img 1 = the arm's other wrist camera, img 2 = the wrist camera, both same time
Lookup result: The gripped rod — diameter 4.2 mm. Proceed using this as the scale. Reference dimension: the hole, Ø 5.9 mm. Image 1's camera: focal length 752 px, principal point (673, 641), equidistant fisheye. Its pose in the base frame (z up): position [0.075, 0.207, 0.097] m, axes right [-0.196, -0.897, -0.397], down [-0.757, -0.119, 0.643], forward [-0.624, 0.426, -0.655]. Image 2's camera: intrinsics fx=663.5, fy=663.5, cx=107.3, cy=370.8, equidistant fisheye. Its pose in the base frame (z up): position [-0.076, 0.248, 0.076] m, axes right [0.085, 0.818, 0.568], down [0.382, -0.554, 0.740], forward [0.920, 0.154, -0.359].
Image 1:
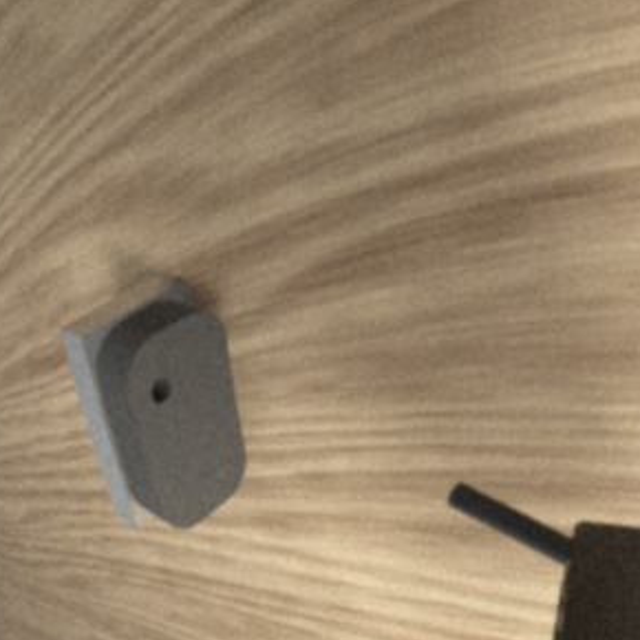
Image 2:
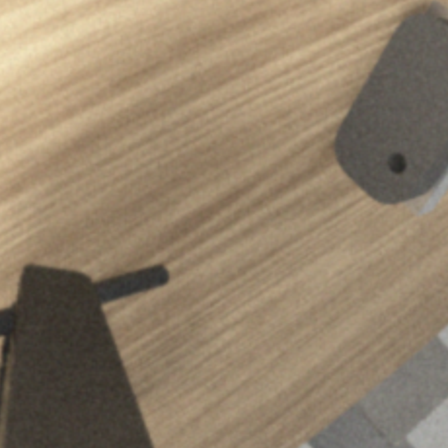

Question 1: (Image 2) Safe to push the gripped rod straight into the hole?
Not yet. Tilt the gripped rod's tail end 2° toward the bottom of the picture and 3° away from the viewer, pivoting on its tip. Shift the gripped rod 9.0 mm toward the top of the picture and 7.1 mm toward the viewer. Then slide it straight in.
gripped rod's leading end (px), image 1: (455, 494)
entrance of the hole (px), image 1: (161, 390)
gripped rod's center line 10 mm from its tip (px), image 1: (510, 522)
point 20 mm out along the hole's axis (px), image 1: (214, 415)
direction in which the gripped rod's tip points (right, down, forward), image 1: [-0.88, -0.46, 0.07]
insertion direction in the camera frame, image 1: [-0.90, -0.43, 0.12]
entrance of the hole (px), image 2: (397, 163)
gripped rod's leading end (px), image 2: (161, 274)
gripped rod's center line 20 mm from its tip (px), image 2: (76, 299)
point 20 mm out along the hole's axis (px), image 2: (360, 171)
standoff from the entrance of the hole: 85.3 mm
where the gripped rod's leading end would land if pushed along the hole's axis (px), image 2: (385, 200)
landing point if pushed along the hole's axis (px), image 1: (140, 354)
